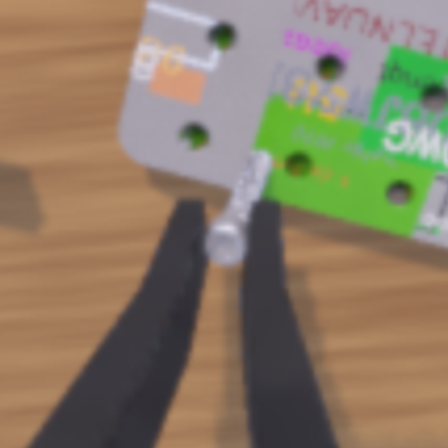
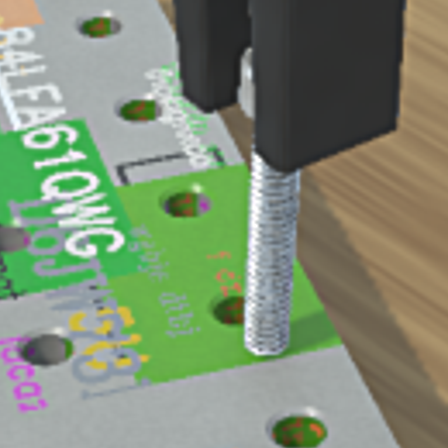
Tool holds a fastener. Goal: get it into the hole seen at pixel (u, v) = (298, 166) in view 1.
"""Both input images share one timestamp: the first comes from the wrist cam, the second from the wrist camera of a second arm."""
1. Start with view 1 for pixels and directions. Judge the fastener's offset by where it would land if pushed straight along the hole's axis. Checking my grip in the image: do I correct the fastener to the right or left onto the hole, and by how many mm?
Right, 7.9 mm
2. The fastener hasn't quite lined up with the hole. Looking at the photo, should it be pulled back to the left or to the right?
It should be pulled back to the right.
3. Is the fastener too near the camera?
Yes
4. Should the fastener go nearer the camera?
No
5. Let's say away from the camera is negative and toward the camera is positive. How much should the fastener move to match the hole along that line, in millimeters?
-1.0 mm
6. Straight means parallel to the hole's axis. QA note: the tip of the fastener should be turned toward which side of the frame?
Left
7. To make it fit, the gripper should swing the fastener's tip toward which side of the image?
Left
